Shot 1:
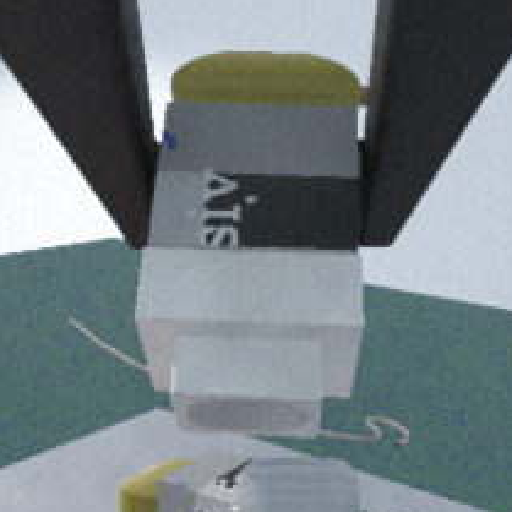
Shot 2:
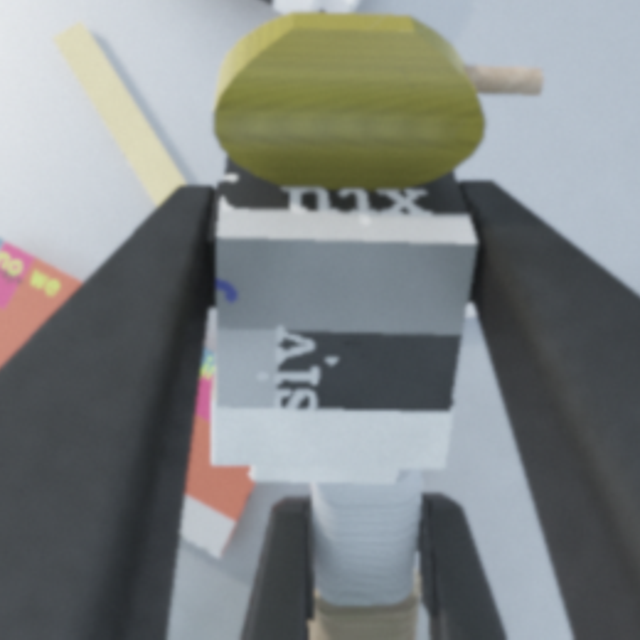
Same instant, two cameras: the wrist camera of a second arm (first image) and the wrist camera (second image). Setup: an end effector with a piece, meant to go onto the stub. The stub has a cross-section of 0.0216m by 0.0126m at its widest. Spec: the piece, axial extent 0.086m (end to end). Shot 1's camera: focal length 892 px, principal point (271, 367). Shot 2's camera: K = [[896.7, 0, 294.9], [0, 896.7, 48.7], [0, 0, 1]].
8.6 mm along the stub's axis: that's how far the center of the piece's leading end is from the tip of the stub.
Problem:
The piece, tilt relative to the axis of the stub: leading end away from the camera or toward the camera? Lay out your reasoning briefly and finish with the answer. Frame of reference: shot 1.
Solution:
Leading end at (247, 416)
50 mm back along its center line: (260, 193)
If it were straight, that would be at (247, 187)
The difference has a component of 5.5 px away from the camera
At about 2.94 px/mm, that's 5.5 / 2.94 = 1.9 mm
Its tail end leans asin(1.9 / 50) = 2° that way, so its leading end points toward the camera
Answer: toward

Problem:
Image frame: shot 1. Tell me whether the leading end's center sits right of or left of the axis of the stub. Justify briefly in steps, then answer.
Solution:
Leading end at (247, 416), stub at (297, 466)
Gap along the axis ≈ 8.6 mm
Pushed straight on, it lands at (247, 462)
Its miss has a component of 50.1 px left
Scale that way ≈ 5.66 px/mm
Offset = 50.1 / 5.66 = 8.9 mm
Answer: left

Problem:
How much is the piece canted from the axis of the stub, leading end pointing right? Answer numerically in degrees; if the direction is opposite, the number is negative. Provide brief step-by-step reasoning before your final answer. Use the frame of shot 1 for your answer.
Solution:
Leading end at (247, 416)
50 mm back along its center line: (260, 193)
If it were straight, that would be at (247, 187)
The difference has a component of 12.7 px right
At about 4.91 px/mm, that's 12.7 / 4.91 = 2.6 mm
Its tail end leans asin(2.6 / 50) = 3° that way, so its leading end points left
Answer: -3
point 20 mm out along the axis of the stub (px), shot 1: (295, 364)
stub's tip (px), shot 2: (367, 463)
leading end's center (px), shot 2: (322, 443)
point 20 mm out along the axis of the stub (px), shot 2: (370, 389)
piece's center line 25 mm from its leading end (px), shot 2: (329, 341)
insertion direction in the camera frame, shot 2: [0.01, 0.89, 0.46]
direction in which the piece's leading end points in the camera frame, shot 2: [-0.04, 0.90, 0.43]
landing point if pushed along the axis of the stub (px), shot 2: (322, 474)
